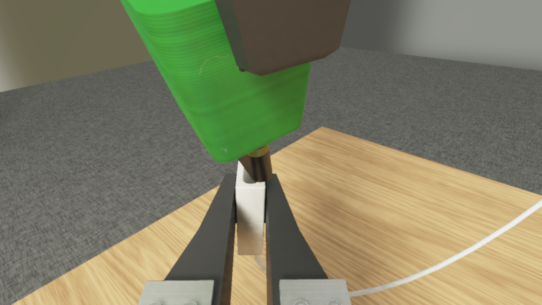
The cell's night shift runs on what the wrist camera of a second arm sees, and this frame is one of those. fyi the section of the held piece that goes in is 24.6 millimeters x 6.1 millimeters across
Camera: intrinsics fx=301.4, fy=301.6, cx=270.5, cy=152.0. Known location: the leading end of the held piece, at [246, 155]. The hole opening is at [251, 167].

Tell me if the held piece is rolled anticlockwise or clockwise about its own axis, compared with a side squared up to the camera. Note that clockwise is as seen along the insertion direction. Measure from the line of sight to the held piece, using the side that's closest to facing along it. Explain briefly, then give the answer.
Across its tip, its midline runs from [238, 160] to [255, 151]
Square to the camera, that would run from [237, 158] to [256, 153]
So it's rolled about 18° anticlockwise
Answer: anticlockwise

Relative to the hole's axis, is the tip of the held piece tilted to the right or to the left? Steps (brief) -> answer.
Tip at [246, 155]
30 mm back along its center line: [225, 65]
If it were straight, that would be at [246, 51]
The difference has a component of 19.7 px to the left
At about 4.23 px/mm, that's 19.7 / 4.23 = 4.7 mm
Its tail end leans asin(4.7 / 30) = 9° that way, so its tip points to the right
Answer: right

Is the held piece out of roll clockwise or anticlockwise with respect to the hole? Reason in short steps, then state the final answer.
Across its tip, its midline runs from [238, 160] to [255, 151]
Matched to the hole, that would run from [237, 156] to [256, 154]
So it's rolled about 28° anticlockwise
Answer: anticlockwise

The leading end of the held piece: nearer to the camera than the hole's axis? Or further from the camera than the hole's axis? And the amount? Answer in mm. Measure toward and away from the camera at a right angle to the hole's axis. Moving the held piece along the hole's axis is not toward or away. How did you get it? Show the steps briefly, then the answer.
Tip at [246, 155], hole at [251, 167]
Gap along the axis ≈ 22.8 mm
Pushed straight in, it lands at [247, 215]
Its miss has a component of 47.3 px nearer to the camera
Scale that way ≈ 1.55 px/mm
Offset = 47.3 / 1.55 = 30.5 mm
Answer: nearer, 30.5 mm

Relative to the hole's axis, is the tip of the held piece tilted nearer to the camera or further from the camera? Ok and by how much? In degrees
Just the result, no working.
further, 17°

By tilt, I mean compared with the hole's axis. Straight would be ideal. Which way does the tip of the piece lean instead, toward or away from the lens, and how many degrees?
Away from the lens, 17°
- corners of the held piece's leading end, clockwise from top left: [222, 138], [238, 131], [275, 175], [256, 185]
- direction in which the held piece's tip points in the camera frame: [0.10, 0.69, 0.72]
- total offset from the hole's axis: 30.5 mm
